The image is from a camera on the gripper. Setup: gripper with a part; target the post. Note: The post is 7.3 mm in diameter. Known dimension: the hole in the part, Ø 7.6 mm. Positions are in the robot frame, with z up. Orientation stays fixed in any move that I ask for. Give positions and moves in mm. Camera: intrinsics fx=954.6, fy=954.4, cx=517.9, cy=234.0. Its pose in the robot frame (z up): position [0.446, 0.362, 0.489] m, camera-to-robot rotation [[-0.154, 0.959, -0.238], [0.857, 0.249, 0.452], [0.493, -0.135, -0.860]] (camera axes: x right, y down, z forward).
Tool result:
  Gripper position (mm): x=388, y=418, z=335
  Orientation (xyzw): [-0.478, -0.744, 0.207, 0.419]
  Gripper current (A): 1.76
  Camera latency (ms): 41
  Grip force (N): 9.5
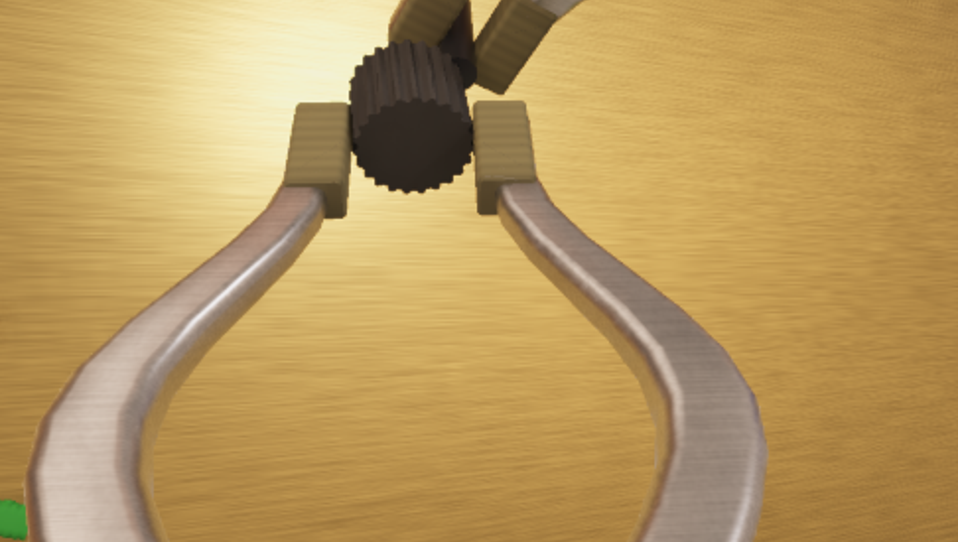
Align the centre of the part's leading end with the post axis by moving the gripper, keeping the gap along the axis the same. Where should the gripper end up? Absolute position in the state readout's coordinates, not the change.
x=386, y=426, z=340
